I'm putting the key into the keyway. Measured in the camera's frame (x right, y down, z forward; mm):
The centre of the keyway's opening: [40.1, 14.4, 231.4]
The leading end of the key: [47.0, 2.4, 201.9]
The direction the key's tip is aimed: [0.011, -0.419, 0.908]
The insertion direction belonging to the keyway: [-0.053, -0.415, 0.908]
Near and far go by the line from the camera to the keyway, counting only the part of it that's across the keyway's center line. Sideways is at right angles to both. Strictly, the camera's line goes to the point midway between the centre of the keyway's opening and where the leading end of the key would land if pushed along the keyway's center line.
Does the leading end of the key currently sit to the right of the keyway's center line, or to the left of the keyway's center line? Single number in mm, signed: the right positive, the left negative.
16

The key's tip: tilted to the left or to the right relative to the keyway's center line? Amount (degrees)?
3° right

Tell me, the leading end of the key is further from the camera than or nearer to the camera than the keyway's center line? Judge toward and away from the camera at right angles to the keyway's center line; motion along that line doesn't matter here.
Nearer
